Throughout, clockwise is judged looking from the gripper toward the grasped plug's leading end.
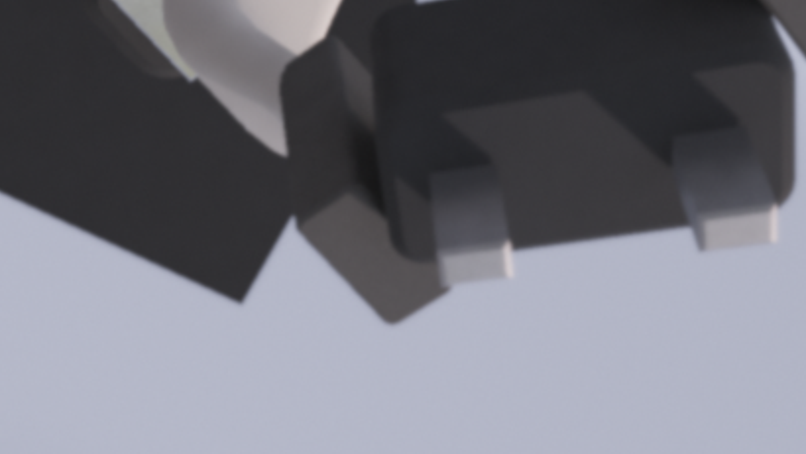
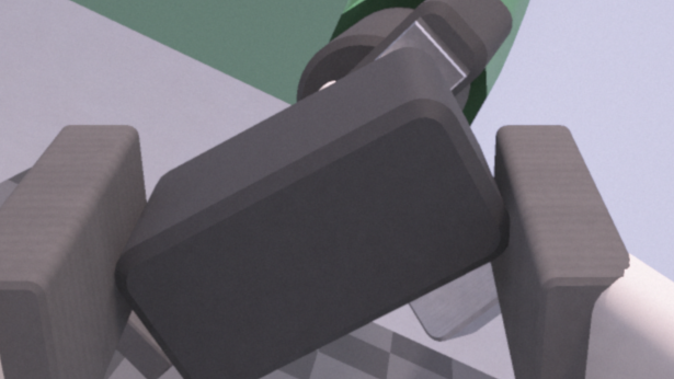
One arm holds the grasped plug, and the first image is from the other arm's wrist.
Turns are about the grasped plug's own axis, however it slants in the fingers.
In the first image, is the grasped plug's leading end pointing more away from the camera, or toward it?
toward

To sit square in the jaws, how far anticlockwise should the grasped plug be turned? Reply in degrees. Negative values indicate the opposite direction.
-28
